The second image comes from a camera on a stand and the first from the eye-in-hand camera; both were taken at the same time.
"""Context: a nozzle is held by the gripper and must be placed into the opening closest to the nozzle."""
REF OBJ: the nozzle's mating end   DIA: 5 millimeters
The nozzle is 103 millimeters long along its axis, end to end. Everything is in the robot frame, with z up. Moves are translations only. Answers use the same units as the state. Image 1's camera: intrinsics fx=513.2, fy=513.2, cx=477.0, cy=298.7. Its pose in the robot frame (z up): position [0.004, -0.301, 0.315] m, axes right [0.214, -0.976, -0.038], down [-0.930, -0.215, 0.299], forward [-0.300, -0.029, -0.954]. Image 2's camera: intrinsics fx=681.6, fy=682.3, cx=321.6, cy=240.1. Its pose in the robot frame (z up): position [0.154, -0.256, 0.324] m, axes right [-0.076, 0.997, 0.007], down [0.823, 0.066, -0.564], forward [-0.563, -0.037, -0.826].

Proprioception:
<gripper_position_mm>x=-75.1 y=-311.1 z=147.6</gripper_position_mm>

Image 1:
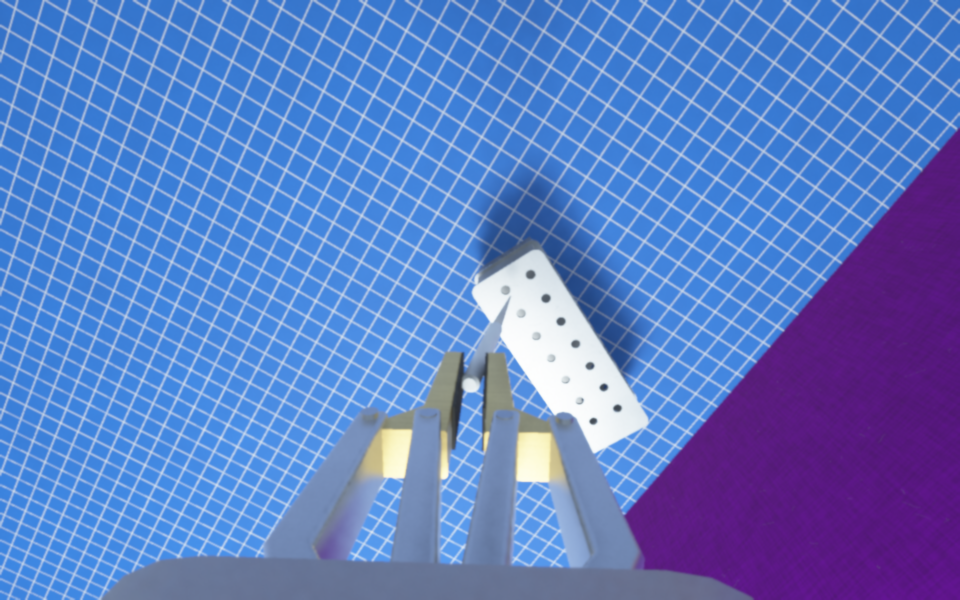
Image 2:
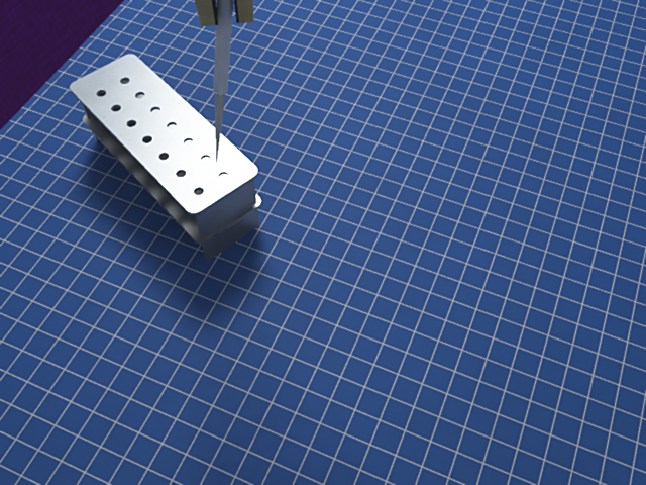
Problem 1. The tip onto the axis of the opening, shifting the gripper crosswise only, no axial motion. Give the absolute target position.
x=-75.4 y=-308.8 z=147.6
